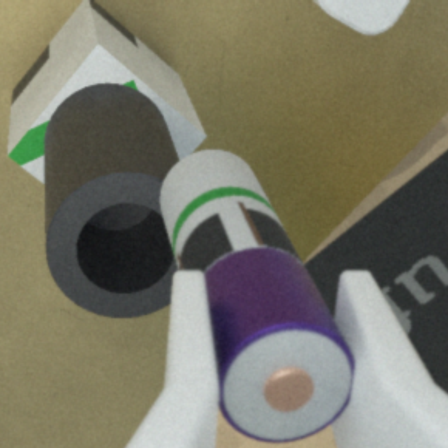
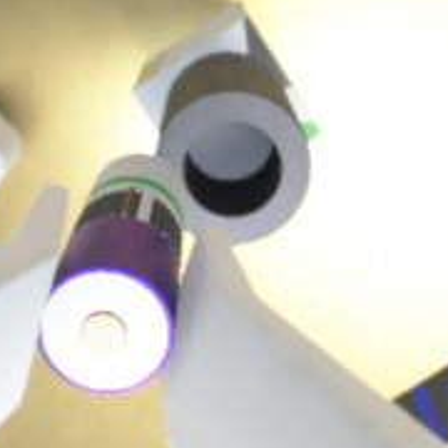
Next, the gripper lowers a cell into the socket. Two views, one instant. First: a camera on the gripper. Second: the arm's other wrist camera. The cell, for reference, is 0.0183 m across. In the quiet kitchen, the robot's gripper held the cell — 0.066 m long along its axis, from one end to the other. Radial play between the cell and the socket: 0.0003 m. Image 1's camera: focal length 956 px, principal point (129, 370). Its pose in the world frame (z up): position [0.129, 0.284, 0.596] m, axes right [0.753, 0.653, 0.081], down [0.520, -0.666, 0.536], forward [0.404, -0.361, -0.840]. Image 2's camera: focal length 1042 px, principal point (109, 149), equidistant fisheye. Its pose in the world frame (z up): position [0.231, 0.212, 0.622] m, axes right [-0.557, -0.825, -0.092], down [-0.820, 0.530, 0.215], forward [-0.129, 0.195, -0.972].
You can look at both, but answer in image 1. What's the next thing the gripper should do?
Move the cell 17.6 mm left and 5.7 mm away from the camera. Then guide it straight in.
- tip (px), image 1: (208, 196)
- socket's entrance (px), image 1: (125, 249)
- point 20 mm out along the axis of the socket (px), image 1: (134, 299)
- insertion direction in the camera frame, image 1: [-0.08, -0.54, 0.84]
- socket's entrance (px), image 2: (232, 169)
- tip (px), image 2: (139, 198)
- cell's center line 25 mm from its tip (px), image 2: (128, 238)
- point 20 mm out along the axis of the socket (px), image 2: (235, 197)
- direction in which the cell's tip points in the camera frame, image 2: [0.10, -0.22, 0.97]
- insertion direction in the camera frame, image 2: [0.09, -0.21, 0.97]
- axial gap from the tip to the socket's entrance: 0.2 mm
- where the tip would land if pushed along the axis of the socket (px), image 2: (139, 198)
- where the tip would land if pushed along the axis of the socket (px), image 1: (208, 196)

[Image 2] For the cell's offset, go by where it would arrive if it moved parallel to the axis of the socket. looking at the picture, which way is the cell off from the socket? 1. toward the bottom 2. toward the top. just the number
1

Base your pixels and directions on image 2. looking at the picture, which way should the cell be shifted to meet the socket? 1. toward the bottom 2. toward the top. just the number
2
